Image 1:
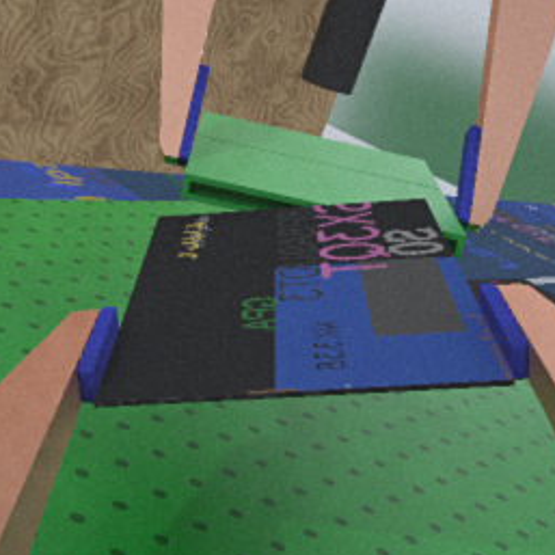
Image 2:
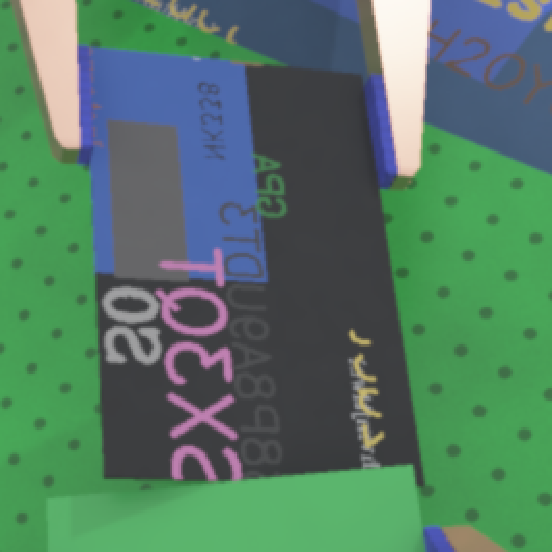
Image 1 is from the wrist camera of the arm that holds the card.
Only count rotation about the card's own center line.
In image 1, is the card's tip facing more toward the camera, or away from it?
away

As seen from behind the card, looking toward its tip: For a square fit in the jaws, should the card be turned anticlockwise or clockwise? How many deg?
0 degrees
